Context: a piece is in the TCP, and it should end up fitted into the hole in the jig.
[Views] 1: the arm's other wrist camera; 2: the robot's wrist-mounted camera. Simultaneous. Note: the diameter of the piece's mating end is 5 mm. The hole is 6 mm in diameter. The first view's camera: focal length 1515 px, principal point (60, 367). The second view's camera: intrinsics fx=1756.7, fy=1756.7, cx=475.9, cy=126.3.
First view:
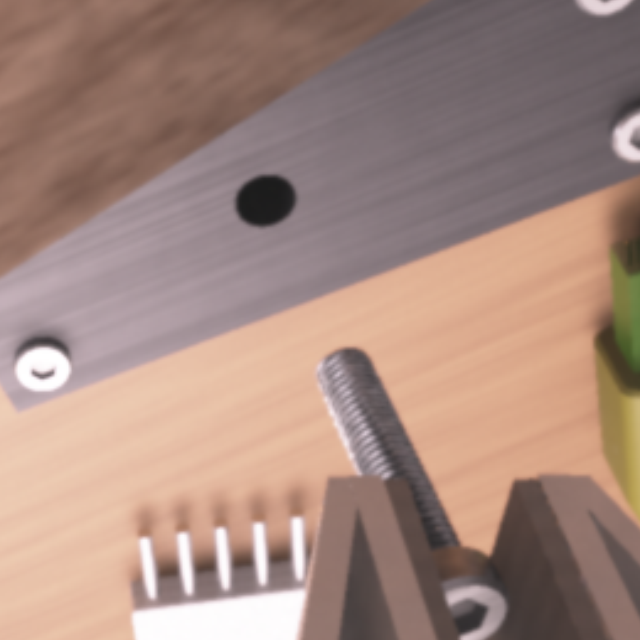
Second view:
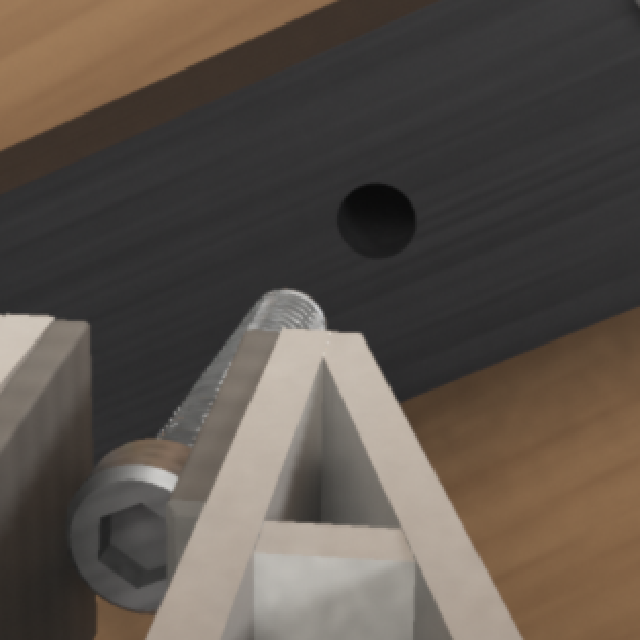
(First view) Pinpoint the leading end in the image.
(343, 368)
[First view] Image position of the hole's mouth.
(265, 201)
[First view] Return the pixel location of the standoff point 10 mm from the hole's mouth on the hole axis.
(282, 259)
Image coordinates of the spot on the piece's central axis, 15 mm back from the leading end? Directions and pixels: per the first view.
(399, 489)
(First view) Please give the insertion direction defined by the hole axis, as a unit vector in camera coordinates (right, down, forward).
[-0.05, -0.62, 0.78]
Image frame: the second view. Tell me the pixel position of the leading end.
(289, 325)
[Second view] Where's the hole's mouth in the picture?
(376, 221)
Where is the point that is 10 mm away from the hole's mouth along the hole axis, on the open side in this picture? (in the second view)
(362, 267)
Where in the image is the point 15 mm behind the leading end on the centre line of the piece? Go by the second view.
(220, 426)
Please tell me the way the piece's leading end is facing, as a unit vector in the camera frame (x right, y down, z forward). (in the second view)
[0.14, -0.25, 0.96]
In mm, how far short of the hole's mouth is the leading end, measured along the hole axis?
24.4 mm
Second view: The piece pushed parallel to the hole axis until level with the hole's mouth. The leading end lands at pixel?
(337, 201)
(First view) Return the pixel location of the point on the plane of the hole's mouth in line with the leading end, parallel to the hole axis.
(294, 213)
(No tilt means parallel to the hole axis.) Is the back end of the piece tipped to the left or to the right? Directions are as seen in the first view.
right
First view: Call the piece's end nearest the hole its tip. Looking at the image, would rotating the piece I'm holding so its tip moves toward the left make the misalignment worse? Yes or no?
Yes
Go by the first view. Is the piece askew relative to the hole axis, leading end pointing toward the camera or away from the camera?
Toward
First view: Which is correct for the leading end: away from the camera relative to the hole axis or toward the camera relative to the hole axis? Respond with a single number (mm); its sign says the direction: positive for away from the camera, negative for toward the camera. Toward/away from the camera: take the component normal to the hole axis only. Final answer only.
+2.4
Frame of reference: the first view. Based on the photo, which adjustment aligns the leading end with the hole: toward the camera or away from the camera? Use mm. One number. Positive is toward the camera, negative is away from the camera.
+2.4
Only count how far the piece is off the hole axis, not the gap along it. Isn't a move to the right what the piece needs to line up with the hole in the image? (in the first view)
No
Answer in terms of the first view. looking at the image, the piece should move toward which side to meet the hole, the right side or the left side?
the left side
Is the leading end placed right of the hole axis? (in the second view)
No
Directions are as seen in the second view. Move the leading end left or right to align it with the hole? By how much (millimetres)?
3.3 mm right
